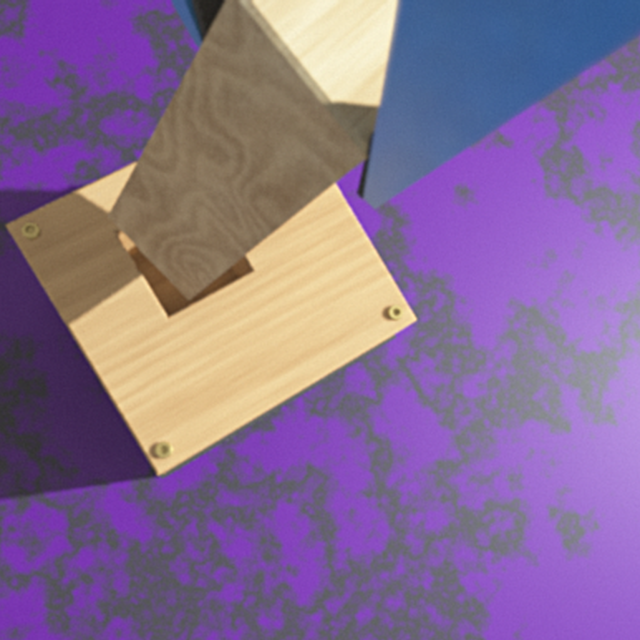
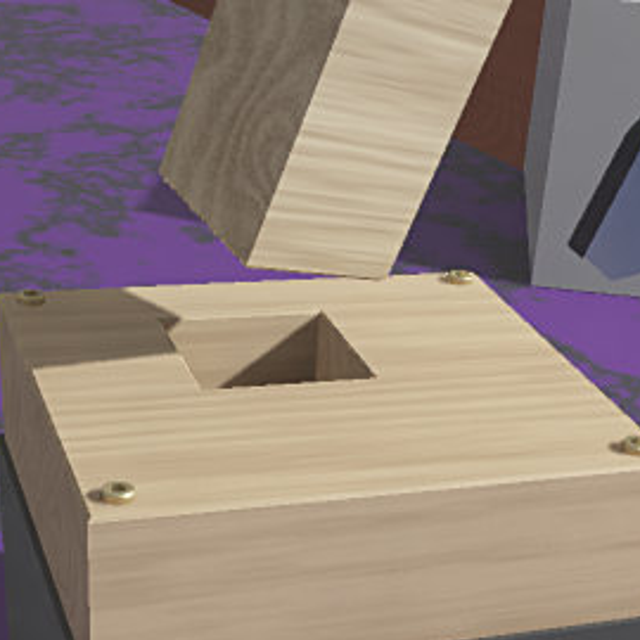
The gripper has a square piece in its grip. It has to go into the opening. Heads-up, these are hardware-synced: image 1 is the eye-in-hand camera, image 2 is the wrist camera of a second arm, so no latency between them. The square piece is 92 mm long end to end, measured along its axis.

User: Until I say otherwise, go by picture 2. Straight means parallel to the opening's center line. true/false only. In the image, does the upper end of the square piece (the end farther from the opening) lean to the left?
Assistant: false

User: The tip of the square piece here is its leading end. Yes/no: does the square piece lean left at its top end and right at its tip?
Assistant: no

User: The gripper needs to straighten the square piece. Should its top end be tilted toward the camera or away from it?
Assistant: away

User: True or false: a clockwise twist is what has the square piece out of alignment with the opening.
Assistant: False
